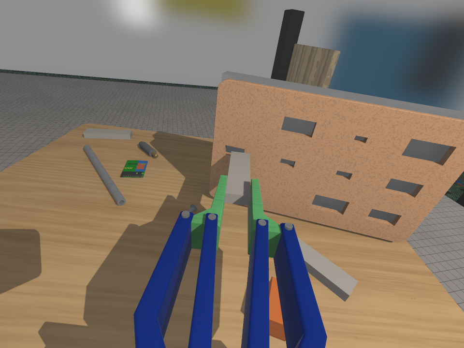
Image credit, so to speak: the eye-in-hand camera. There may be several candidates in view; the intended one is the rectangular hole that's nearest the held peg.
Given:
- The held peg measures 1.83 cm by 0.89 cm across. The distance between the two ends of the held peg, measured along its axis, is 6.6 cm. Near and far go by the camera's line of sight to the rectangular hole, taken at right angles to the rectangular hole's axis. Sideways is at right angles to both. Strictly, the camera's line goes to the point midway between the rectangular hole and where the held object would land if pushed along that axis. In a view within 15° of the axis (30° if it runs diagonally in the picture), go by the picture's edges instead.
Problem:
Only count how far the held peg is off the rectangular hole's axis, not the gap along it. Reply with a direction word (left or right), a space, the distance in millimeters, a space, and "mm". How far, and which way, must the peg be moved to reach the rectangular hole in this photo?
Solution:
left 7.0 mm
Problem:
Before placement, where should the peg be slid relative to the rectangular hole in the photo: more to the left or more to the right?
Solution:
It should be slid more to the left.
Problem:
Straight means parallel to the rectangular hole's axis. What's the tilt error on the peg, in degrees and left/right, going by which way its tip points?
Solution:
9° left
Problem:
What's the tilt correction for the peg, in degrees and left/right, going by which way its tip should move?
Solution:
9° right
